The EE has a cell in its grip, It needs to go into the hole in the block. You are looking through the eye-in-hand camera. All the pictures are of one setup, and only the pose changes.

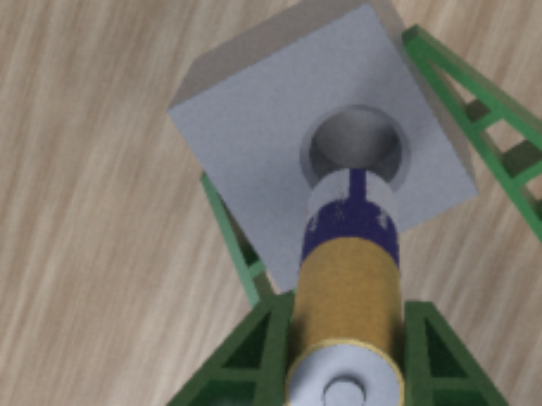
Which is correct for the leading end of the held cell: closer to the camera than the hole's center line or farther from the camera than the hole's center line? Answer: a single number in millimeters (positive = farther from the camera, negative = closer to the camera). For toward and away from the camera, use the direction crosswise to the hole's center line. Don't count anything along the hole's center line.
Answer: 5
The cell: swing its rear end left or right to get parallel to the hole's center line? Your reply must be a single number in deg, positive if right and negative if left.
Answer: 0

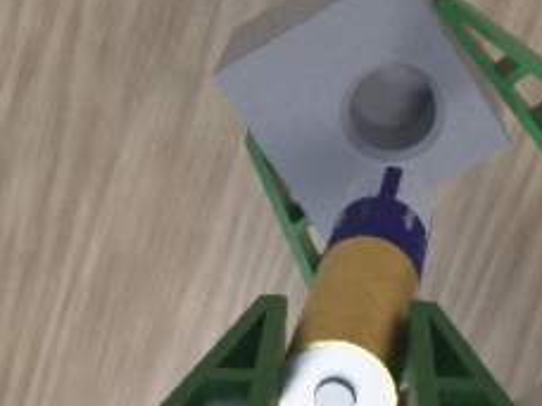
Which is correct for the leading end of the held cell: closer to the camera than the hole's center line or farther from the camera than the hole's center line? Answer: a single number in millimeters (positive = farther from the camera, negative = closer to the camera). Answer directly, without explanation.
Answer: 9
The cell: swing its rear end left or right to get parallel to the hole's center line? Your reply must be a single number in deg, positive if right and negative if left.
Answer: 8
